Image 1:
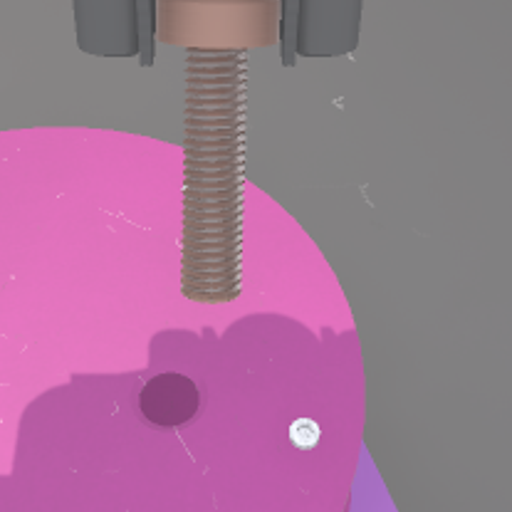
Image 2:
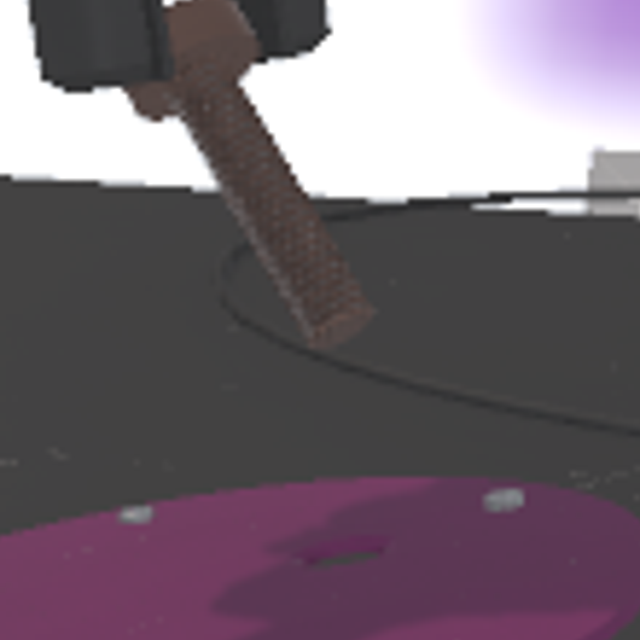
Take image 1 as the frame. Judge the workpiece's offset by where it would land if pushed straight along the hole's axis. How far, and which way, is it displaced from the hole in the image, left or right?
5.9 mm right
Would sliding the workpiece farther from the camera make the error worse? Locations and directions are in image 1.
Yes
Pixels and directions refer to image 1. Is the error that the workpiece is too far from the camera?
Yes
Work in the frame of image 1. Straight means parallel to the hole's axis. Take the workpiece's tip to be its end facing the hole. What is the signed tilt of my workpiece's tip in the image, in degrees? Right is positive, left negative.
-3°
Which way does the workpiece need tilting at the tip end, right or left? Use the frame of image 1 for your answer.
Right
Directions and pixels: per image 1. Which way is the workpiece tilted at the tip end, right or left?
Left
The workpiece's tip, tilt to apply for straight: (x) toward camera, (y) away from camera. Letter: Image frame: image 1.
y
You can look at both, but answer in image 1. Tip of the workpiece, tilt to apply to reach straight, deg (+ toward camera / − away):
-32°
